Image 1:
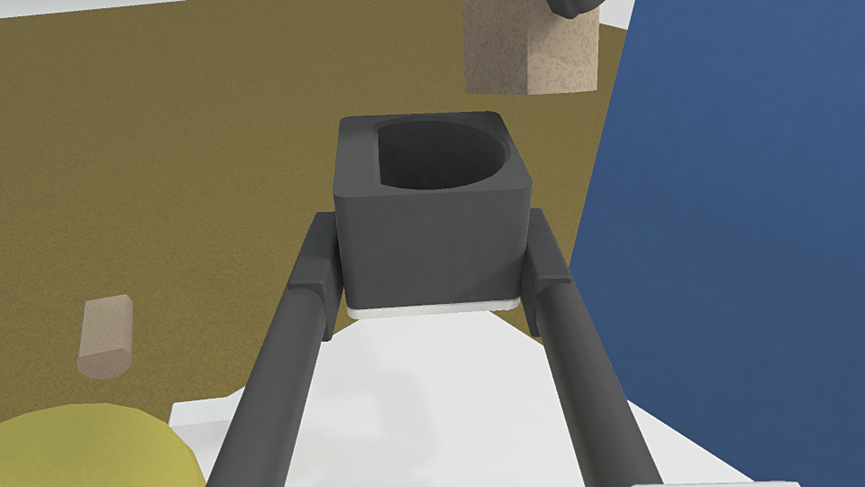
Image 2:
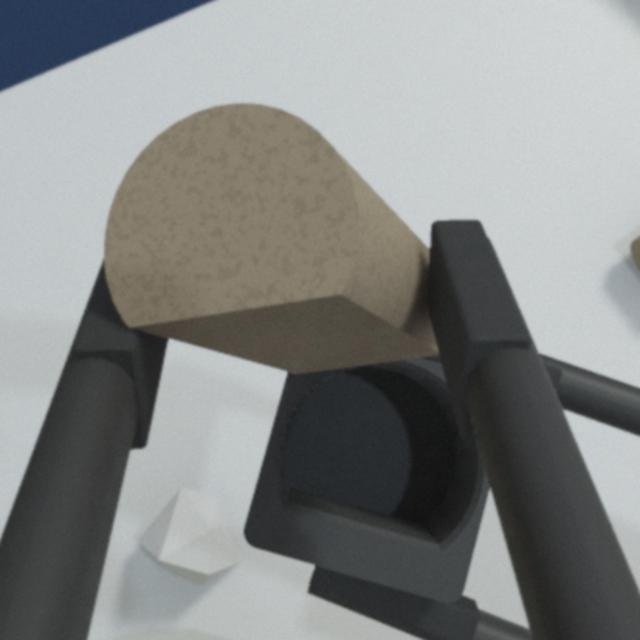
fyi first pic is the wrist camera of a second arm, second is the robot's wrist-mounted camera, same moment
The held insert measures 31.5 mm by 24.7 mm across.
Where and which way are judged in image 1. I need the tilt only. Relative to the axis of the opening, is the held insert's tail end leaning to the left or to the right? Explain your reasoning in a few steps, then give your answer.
Tip at (526, 92)
10 mm back along its center line: (526, 46)
If it were straight, that would be at (530, 48)
The difference has a component of 3.2 px to the left
At about 4.49 px/mm, that's 3.2 / 4.49 = 0.7 mm
Its tail end leans asin(0.7 / 10) = 4° that way, so its tip points to the right
Answer: Left
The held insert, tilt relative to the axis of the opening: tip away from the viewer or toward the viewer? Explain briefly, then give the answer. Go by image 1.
If it were straight, the held insert would be seen about 70° from end-on
It's seen about 88° from end-on
Its tail end leans 88 - 70 = 18° away from the viewer, so its tip points toward the viewer
Answer: Toward
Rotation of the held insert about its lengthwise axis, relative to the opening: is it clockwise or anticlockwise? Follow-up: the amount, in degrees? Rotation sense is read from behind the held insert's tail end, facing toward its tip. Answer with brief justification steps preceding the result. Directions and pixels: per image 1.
Across its tip, its midline runs from (480, 95) to (568, 89)
Matched to the opening, that would run from (473, 94) to (578, 89)
So it's rolled about 22° anticlockwise
Answer: Anticlockwise, 22°
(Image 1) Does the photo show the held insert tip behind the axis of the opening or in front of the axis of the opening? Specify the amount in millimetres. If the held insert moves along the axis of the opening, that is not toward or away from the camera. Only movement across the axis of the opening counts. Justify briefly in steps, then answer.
Tip at (526, 92), opening at (426, 148)
Gap along the axis ≈ 8.3 mm
Pushed straight in, it lands at (523, 125)
Its miss has a component of 25.8 px away from the viewer
Scale that way ≈ 1.82 px/mm
Offset = 25.8 / 1.82 = 14.2 mm
Answer: Behind, 14.2 mm
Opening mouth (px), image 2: (378, 463)
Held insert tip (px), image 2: (362, 312)
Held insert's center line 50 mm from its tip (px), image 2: (253, 250)
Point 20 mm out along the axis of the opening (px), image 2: (387, 472)
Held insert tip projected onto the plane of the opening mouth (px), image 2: (359, 316)
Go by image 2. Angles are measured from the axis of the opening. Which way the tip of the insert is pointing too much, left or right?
It points too much to the right.
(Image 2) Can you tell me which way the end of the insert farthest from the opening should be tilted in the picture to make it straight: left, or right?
Right
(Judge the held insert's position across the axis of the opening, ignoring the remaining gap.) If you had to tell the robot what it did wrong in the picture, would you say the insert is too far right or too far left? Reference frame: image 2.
I'd say it's too far left.
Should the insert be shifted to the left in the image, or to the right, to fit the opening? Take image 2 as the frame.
It should be shifted to the right.
